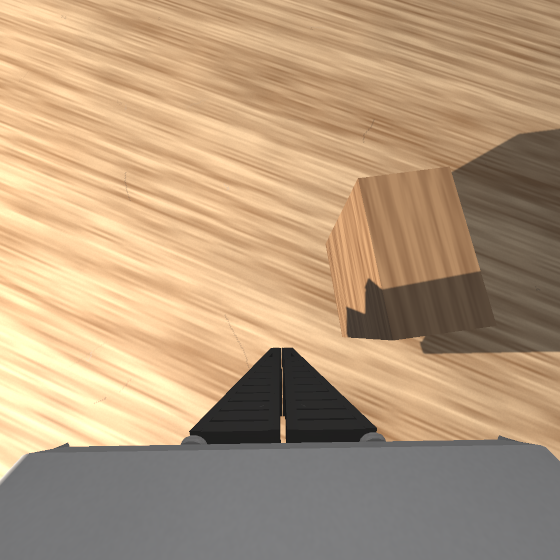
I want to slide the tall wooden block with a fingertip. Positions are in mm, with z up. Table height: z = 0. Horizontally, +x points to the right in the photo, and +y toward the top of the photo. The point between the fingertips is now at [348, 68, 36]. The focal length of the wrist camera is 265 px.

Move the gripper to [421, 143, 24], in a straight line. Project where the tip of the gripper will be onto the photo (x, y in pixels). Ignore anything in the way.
[434, 199]

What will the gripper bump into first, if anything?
The tall wooden block
